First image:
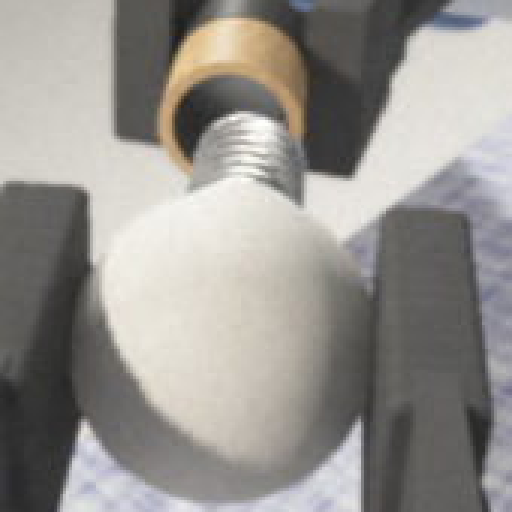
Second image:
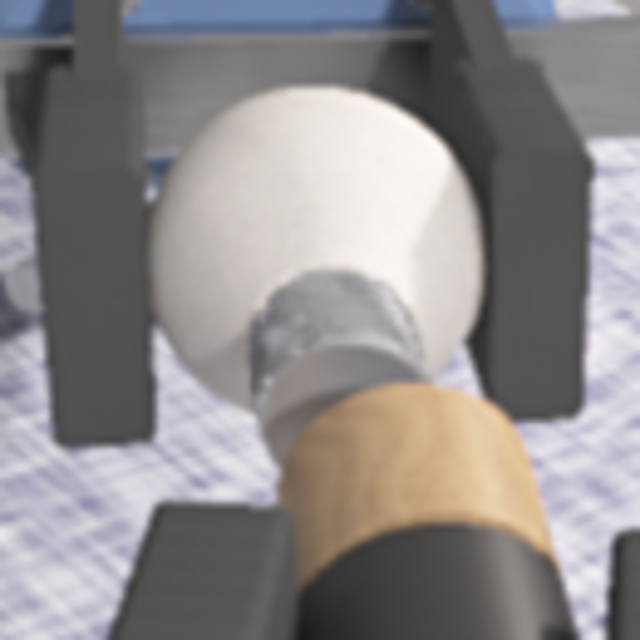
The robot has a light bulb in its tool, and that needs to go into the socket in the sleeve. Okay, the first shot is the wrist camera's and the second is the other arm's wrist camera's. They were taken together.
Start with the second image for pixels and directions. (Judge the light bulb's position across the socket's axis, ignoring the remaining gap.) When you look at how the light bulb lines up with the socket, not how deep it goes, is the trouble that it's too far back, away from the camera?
No
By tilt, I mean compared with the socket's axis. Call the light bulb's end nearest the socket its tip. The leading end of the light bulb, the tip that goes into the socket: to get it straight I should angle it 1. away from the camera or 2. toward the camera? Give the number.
1
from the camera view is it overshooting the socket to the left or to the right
to the left
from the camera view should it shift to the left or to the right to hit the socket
to the right
